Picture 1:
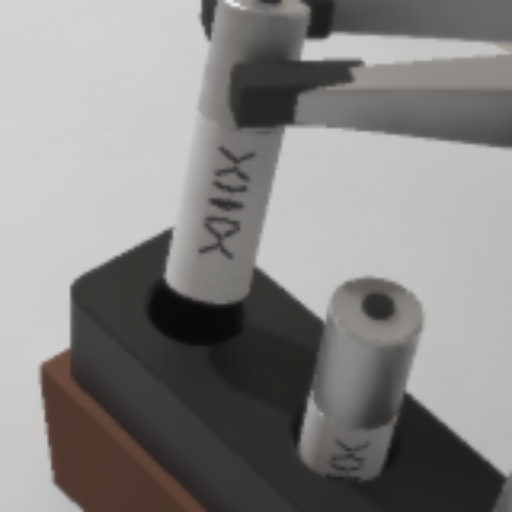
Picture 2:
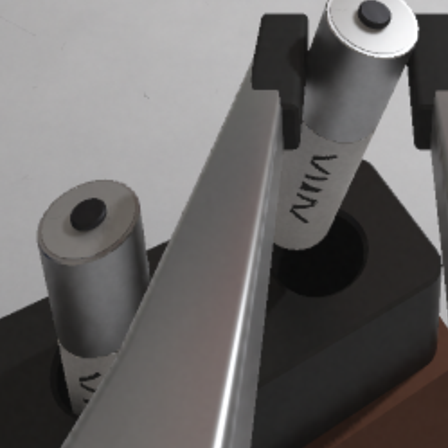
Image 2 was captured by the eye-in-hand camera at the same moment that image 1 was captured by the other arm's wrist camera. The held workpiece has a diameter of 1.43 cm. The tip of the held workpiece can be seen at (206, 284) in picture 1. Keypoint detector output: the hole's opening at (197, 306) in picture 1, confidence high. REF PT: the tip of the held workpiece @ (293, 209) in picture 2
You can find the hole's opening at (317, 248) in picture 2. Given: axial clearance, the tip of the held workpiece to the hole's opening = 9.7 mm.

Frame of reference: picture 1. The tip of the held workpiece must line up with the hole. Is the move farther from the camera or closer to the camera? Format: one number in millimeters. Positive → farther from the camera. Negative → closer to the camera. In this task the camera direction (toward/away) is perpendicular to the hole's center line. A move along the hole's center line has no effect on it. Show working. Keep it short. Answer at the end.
Picture 1: tip at (206, 284), hole at (197, 306)
Picture 2: tip at (293, 209), hole at (317, 248)
Let g be the gap along the axis, d the offset away from picture 1's camera, and s the offset to the right in picture 1
s ≈ 1.1 mm
In picture 1 it looks 3.9 mm out along the axis: 0.7 g + 0.71 d = 3.9
In picture 2 it looks -4.2 mm across the axis (right is positive): 0.95 d - 0.33 s = -4.2
Solving: g = 9.7 mm, d = -4.0 mm
So: 4.0

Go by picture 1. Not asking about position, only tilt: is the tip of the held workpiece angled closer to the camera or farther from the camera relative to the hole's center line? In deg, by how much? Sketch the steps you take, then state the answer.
If it were straight, the held workpiece would be seen about 46° from end-on
It's seen about 64° from end-on
Its tail end leans 64 - 46 = 18° farther from the camera, so its tip points closer to the camera
So: 18 degrees closer

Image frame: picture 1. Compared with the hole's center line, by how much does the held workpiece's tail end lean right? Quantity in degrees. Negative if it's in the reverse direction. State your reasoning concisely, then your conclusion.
Tip at (206, 284)
30 mm back along its center line: (241, 119)
If it were straight, that would be at (221, 145)
The difference has a component of 17.0 px right
At about 6.44 px/mm, that's 17.0 / 6.44 = 2.6 mm
Its tail end leans asin(2.6 / 30) = 5° that way, so its tip points left
So: 5
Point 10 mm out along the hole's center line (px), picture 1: (201, 265)
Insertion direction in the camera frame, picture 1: [-0.05, 0.63, 0.78]
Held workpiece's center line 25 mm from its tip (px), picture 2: (329, 123)
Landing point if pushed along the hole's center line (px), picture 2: (294, 249)
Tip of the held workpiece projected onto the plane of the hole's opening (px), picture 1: (202, 324)
